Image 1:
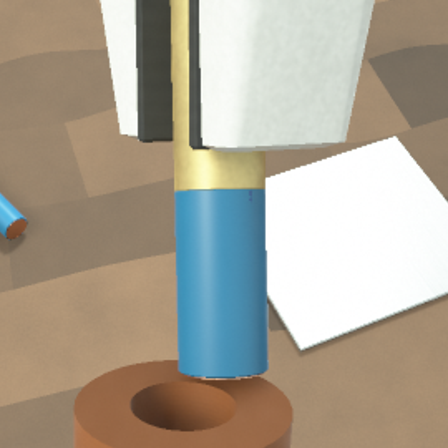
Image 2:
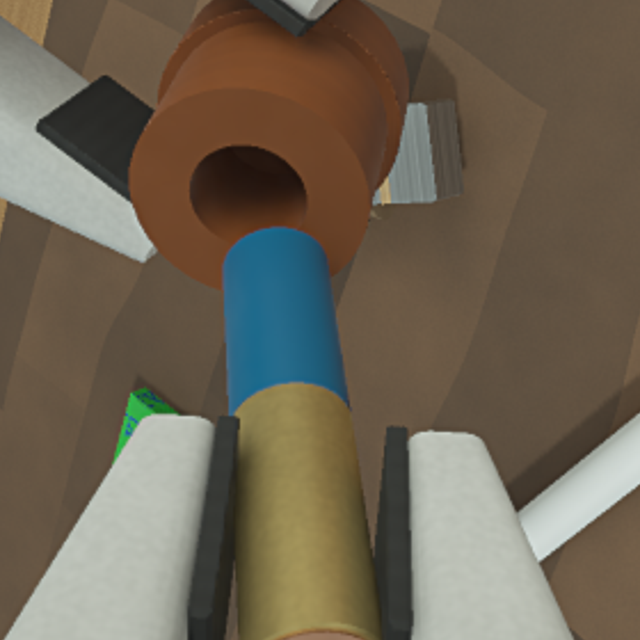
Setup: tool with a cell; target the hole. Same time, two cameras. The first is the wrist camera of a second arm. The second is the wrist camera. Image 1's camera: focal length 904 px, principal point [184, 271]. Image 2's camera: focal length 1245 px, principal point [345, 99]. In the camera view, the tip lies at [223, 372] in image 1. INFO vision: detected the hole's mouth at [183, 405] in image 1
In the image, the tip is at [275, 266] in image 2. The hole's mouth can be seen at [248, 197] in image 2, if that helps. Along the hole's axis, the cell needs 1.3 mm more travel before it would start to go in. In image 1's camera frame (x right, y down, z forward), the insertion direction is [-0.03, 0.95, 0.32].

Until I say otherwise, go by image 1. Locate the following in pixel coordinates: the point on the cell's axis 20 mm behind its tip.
[220, 199]
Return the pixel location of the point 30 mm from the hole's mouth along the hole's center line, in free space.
[192, 135]
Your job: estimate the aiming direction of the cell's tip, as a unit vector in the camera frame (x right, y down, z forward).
[0.02, 1.00, 0.06]
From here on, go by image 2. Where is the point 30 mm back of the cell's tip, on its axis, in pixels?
[299, 511]
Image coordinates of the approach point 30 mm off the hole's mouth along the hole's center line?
[167, 402]
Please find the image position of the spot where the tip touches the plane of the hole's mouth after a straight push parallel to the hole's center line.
[277, 258]
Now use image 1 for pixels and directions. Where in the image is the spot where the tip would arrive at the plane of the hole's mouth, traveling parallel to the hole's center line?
[222, 382]
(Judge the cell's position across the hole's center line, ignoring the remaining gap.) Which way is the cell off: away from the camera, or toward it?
away
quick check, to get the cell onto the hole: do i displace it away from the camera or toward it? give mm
toward the camera, 6 mm
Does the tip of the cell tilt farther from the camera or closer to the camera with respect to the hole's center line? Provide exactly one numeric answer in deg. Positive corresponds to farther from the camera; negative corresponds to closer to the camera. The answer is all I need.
-14.8
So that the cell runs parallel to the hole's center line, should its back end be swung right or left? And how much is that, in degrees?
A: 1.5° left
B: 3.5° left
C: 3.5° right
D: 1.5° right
C
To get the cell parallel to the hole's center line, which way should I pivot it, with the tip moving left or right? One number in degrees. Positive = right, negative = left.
-3.5
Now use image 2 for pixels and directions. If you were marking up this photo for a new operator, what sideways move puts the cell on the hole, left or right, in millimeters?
Left, 5 mm
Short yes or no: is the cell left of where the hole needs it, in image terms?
No
